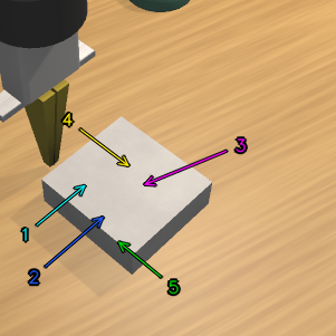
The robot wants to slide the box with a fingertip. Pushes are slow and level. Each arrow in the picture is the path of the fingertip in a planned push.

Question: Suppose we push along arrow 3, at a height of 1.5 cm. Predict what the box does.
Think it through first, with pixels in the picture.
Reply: The push goes from (226, 151) to (145, 184).
In the picture, it goes mostly left.
The center of mass is at (126, 191).
The push's line passes through the center of mass.
Pushing left, through the center of mass, slides it with almost no turn.
Answer: It slides along with almost no turn.
